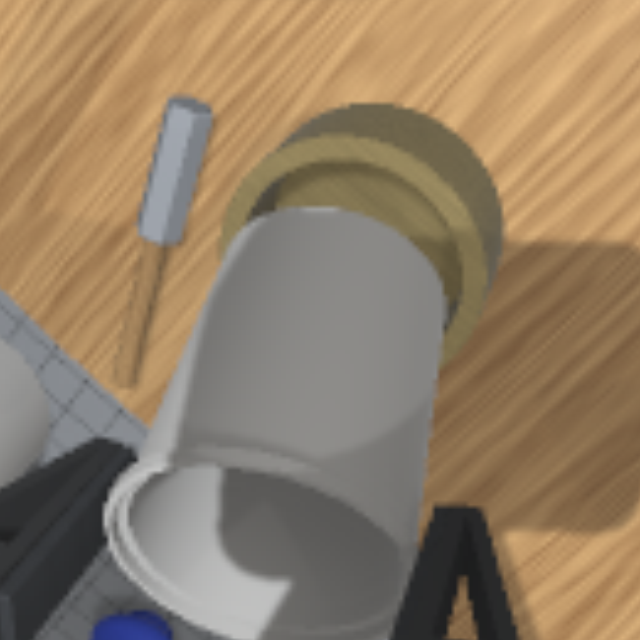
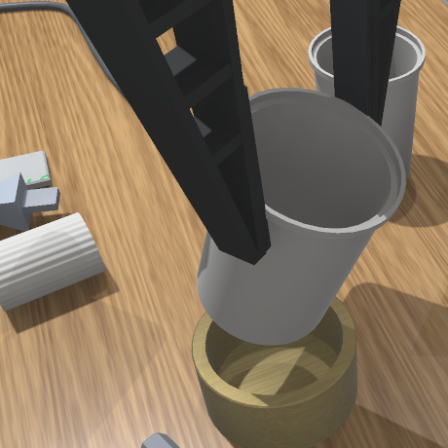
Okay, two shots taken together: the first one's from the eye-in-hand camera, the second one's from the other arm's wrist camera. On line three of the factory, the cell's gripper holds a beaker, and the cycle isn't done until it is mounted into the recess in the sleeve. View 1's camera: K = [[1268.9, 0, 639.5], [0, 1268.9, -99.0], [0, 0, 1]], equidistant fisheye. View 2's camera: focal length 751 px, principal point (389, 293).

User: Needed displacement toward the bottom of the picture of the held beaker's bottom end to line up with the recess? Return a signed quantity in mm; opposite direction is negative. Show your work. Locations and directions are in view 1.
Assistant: Leading end at (332, 295), recess at (349, 269)
Gap along the axis ≈ 16.9 mm
Pushed straight in, it lands at (359, 255)
Its miss has a component of 14.0 px toward the top of the picture
Scale that way ≈ 5.95 px/mm
Offset = 14.0 / 5.95 = 2.4 mm
Final answer: 2.4
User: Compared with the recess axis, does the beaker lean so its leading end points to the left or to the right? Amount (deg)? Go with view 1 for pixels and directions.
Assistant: left, 1 degree
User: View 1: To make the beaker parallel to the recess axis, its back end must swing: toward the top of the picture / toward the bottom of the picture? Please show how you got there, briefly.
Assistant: Leading end at (332, 295)
30 mm back along its center line: (290, 449)
If it were straight, that would be at (272, 383)
The difference has a component of 72.6 px toward the bottom of the picture
At about 7.07 px/mm, that's 72.6 / 7.07 = 10.3 mm
Its back end leans asin(10.3 / 30) = 20° that way, so its leading end points toward the top of the picture
Final answer: up
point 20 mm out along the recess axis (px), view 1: (316, 317)
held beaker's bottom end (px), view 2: (263, 287)
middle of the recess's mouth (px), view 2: (274, 337)
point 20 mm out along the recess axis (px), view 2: (267, 287)
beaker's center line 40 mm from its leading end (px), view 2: (305, 184)
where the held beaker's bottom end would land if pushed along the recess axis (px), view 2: (270, 330)
